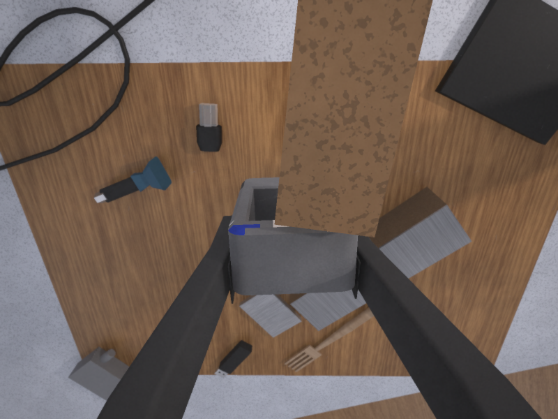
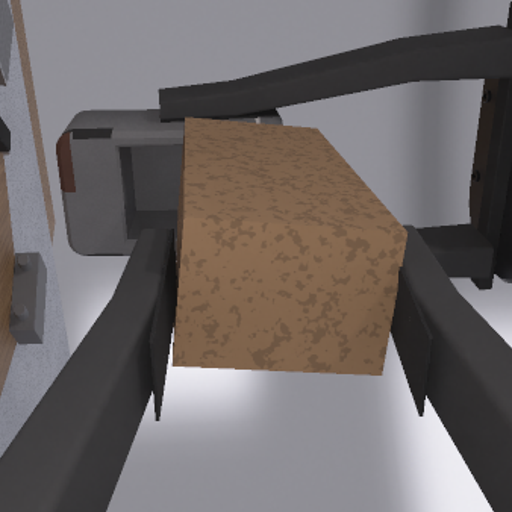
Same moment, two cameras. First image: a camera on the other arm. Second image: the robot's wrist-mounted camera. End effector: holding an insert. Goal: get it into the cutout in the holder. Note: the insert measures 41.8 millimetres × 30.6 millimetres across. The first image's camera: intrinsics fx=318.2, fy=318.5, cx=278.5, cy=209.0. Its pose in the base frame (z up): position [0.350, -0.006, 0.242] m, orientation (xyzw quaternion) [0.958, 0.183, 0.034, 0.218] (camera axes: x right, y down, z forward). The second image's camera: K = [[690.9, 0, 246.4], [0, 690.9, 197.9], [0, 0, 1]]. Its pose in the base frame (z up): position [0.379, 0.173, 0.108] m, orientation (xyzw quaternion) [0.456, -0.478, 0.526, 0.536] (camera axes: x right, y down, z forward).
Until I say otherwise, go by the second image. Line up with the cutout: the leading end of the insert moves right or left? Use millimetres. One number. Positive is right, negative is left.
-18

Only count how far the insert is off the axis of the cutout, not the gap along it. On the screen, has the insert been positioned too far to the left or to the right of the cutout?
It has been positioned too far to the right.

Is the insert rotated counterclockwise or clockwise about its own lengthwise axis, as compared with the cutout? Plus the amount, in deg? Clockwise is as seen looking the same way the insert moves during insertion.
Clockwise, 7°

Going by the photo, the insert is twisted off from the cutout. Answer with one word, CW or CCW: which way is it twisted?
CW

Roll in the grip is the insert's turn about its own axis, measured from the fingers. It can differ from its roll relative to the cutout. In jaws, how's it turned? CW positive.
+6°

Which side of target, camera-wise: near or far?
Near.

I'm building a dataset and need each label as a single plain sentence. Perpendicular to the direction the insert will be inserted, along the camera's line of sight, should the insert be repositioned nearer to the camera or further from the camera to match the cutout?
It should be repositioned further from the camera.

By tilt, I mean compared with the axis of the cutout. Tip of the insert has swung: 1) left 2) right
1

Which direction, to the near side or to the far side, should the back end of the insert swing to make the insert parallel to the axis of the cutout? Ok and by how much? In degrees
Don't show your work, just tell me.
Far side, 7°
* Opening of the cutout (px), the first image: [290, 199]
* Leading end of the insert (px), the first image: [321, 205]
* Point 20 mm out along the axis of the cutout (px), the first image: [290, 152]
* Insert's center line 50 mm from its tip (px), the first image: [346, 53]
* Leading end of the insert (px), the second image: [246, 169]
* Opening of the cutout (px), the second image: [190, 194]
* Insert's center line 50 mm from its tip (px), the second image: [263, 222]
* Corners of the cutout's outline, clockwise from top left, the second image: [118, 147], [258, 146], [258, 238], [126, 240]
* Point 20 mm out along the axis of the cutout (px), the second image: [186, 221]
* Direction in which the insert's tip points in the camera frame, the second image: [-0.08, -0.30, 0.95]
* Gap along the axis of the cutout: 3 mm
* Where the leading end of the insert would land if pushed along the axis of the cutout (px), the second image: [246, 165]
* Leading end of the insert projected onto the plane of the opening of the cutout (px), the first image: [321, 213]
